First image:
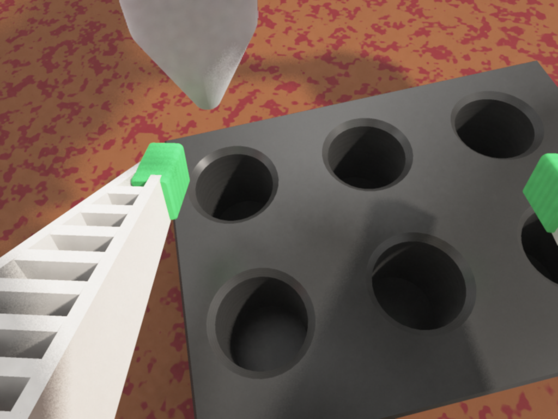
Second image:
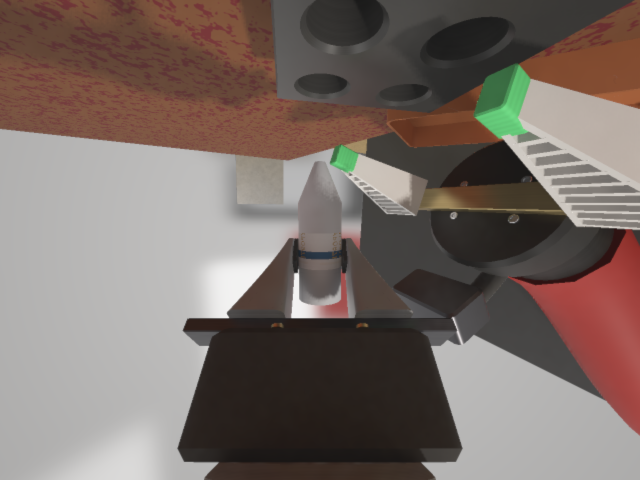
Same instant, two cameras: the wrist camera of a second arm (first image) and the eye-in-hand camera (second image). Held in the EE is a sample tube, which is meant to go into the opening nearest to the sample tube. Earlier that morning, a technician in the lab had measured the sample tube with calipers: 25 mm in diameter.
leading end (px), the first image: (207, 100)
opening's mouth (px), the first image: (233, 182)
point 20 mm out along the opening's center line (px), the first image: (221, 145)
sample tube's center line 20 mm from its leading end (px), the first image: (195, 28)
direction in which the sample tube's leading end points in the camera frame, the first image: [-0.04, 0.48, 0.88]
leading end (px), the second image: (319, 162)
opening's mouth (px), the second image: (322, 87)
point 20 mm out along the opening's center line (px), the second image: (321, 128)
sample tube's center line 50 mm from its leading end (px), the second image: (319, 250)
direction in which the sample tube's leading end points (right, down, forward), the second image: [0.00, -0.99, -0.10]
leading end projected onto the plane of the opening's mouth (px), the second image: (322, 87)
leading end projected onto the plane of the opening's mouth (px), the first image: (233, 182)
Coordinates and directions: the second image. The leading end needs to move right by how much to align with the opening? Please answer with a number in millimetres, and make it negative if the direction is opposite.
0.0
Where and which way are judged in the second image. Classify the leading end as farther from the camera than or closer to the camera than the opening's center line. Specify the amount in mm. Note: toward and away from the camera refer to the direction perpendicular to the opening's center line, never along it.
0.0 mm
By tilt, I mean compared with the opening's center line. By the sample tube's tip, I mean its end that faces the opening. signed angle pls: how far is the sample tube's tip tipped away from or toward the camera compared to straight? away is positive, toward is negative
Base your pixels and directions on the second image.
+5°
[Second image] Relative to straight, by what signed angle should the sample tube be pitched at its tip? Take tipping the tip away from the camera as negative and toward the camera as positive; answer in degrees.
+5°
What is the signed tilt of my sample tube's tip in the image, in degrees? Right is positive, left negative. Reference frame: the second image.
-2°
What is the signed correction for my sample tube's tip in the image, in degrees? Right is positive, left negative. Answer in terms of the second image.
2°
